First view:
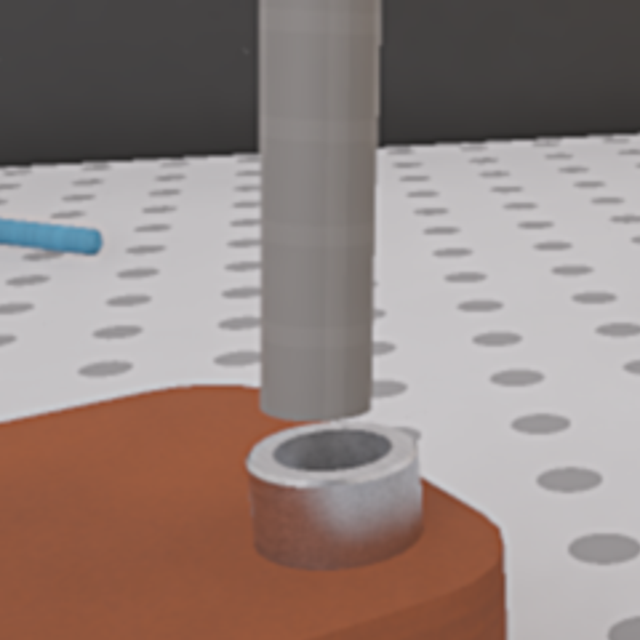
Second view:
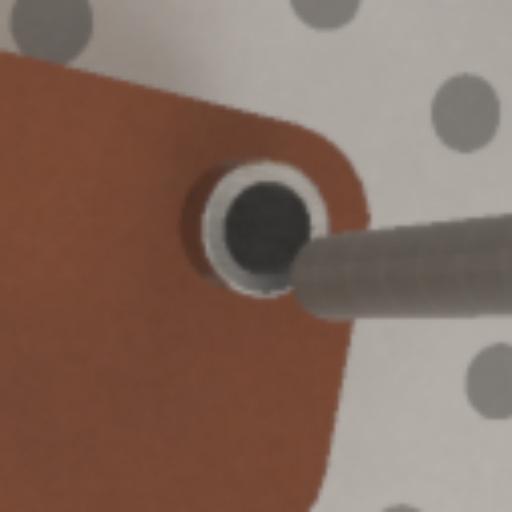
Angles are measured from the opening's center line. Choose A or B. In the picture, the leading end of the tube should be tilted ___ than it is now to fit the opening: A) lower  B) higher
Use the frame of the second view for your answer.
B

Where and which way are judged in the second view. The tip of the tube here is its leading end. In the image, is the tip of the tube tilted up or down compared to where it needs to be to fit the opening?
down

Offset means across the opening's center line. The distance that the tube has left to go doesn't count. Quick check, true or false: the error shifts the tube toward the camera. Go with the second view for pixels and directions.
False

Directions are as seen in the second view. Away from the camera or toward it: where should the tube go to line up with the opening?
Toward it

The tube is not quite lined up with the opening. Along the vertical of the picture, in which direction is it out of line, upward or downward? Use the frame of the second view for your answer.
Downward

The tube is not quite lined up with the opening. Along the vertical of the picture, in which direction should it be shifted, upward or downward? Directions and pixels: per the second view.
Upward
